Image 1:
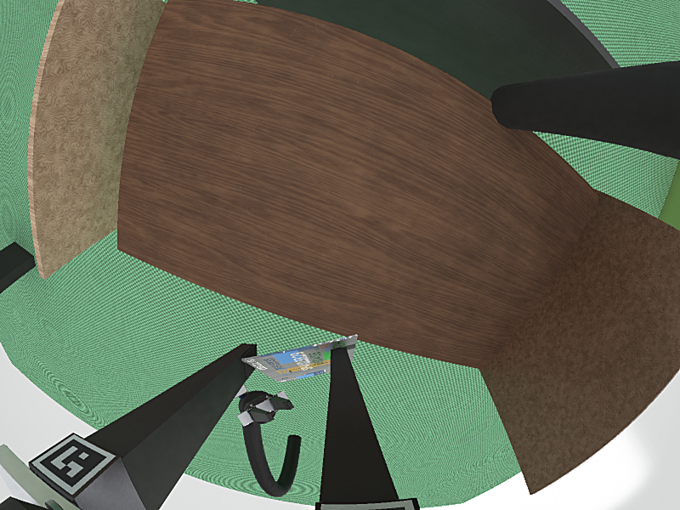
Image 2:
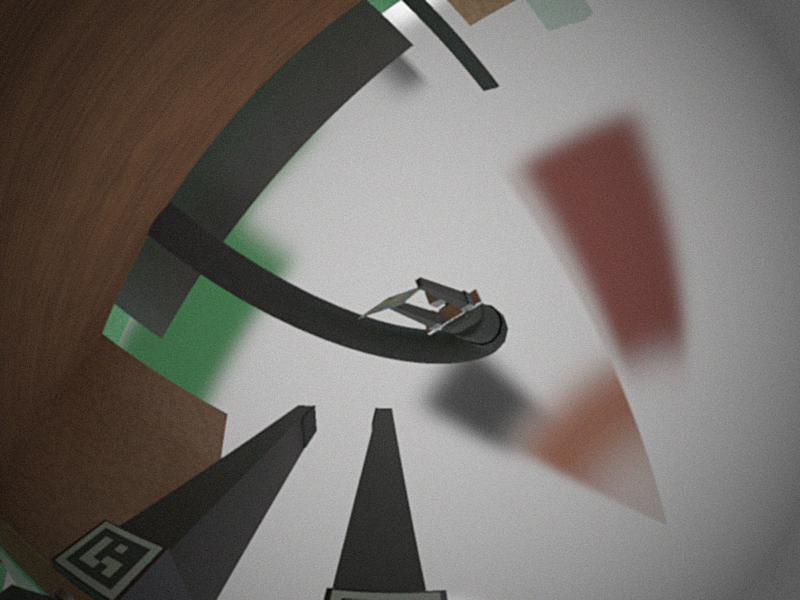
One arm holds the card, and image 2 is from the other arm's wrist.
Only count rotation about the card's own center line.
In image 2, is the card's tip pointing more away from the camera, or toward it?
Toward
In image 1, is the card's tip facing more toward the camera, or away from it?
Away
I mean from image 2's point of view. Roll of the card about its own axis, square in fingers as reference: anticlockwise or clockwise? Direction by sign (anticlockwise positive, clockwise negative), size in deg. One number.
-14.2
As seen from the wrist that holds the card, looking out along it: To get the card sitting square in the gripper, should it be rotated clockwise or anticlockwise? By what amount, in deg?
Clockwise, 14.2 deg
